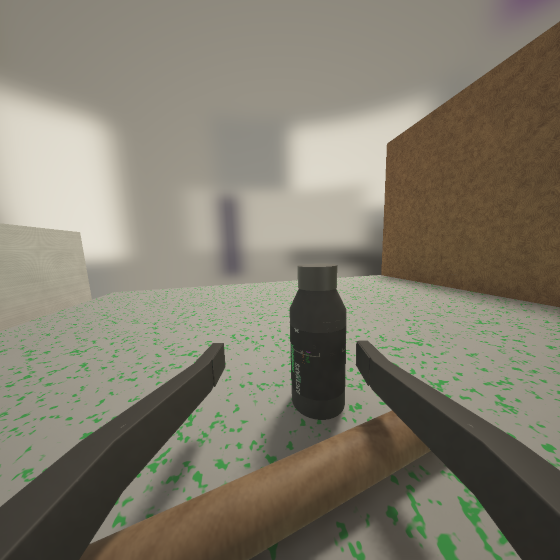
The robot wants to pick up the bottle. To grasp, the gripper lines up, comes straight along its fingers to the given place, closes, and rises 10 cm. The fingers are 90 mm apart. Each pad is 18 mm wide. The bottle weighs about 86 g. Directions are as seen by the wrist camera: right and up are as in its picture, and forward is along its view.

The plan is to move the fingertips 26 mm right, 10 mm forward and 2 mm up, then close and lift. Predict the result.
It's held firmly, and lifts cleanly.
